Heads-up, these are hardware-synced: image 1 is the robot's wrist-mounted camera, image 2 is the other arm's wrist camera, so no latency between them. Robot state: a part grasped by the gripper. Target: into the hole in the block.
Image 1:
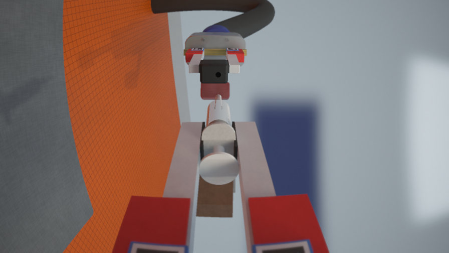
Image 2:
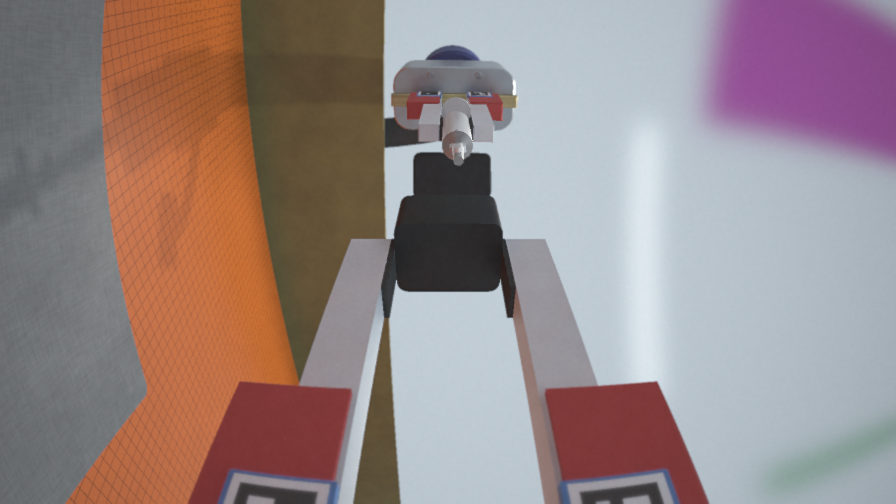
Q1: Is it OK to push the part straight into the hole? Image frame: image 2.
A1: Yes. It's lined up and straight, so guide it straight in.
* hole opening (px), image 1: (218, 74)
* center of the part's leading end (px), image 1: (218, 96)
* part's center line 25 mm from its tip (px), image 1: (218, 111)
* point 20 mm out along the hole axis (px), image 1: (218, 81)
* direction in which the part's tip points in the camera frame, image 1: [-0.03, -0.49, 0.87]
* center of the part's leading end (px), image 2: (458, 161)
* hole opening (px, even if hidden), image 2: (462, 222)
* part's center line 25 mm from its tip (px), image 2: (457, 144)
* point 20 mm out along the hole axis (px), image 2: (460, 196)
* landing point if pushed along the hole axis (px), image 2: (462, 222)
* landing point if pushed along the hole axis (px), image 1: (218, 74)
